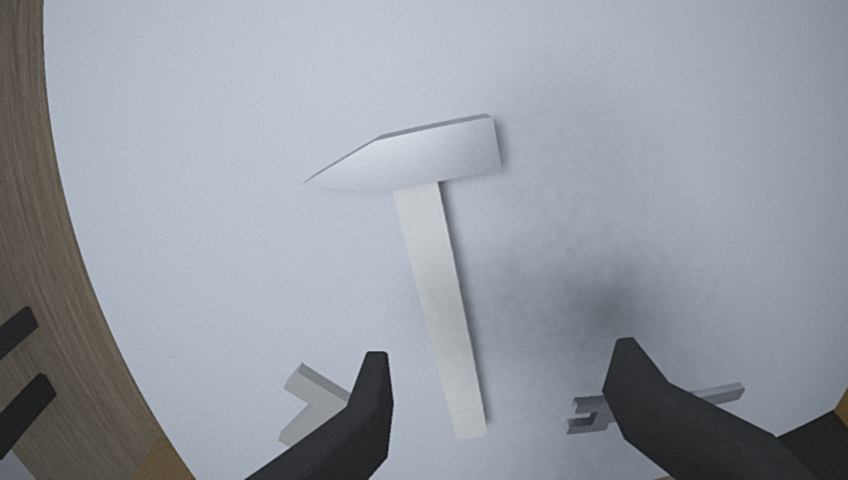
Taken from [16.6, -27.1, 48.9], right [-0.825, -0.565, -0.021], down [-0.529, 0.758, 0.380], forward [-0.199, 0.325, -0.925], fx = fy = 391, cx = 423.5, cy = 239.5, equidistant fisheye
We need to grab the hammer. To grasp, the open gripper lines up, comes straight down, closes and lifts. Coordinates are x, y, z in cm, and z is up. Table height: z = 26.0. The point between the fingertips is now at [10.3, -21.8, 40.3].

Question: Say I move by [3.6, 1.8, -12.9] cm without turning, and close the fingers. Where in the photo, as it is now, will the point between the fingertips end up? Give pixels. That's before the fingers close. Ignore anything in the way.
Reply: [400, 215]

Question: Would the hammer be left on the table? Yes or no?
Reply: No

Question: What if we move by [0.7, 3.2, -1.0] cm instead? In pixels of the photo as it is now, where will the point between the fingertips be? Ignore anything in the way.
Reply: [422, 405]

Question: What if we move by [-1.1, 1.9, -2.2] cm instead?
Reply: [484, 381]
